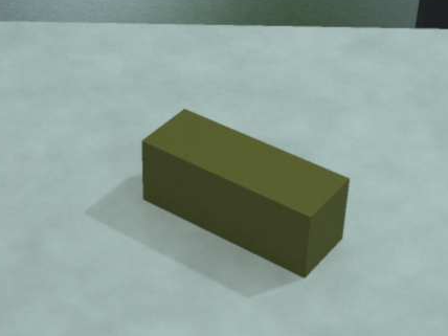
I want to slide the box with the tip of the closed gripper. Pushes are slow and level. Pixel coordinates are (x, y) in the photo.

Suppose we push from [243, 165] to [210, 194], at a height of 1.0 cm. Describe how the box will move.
It slides, and turns counterclockwise by about 20° (seen from above).
